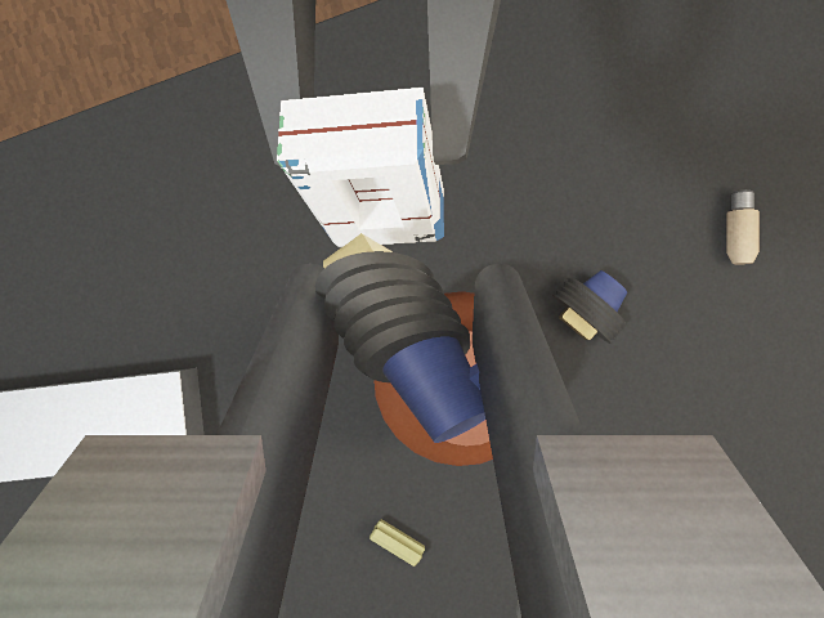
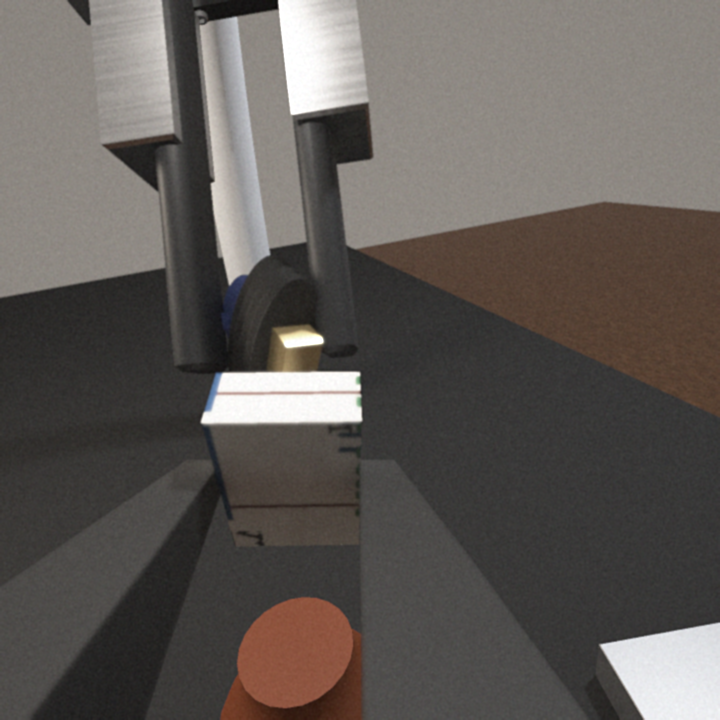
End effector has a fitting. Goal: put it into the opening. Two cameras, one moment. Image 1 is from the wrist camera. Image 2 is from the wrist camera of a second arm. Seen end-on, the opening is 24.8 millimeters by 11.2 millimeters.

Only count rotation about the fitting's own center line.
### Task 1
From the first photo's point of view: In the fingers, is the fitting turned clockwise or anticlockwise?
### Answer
anticlockwise
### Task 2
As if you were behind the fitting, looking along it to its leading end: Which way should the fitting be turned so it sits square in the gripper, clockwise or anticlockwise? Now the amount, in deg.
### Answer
clockwise, 23°
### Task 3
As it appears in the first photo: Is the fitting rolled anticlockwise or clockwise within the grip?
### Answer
anticlockwise
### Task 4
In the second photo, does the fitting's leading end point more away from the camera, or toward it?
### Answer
toward
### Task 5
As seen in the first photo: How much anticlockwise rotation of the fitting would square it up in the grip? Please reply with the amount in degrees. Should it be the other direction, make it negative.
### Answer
-23
